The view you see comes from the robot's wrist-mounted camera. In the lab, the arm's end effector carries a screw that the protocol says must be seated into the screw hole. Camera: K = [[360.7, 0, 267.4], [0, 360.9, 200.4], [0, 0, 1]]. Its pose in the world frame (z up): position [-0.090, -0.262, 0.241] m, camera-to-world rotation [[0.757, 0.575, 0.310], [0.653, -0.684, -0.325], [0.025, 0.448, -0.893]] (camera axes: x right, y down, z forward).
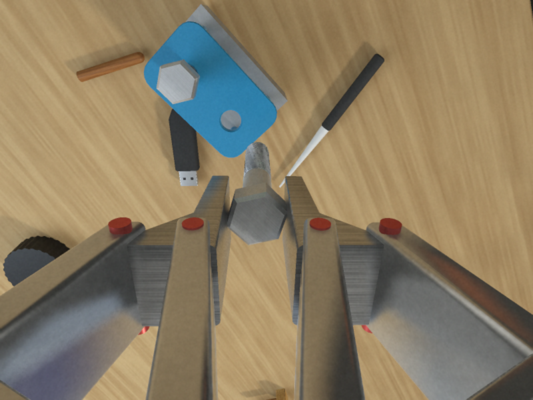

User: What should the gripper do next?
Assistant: Shift the screw 14 mm to the left and 3 mm toward the viewer. Then slide it straight in.
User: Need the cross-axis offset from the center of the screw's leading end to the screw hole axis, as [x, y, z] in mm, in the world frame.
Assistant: [-13.4, -4.4, 0.0]
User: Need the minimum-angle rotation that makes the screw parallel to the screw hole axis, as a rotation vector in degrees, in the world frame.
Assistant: [0, 0, 0]
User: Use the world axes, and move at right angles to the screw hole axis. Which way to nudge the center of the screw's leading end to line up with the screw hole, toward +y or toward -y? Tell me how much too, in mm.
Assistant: 4 mm -y
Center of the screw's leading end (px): [257, 152]
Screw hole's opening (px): [230, 120]
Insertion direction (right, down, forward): [-0.03, -0.45, 0.89]
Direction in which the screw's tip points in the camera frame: [-0.03, -0.45, 0.89]
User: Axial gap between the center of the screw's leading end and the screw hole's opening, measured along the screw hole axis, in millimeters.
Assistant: Unclear when looking along the axis: roughly 26 to 46 mm. A side view would settle it.
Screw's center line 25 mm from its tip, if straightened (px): [257, 175]
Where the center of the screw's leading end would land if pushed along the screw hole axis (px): [257, 131]
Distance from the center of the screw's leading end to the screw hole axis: 14 mm
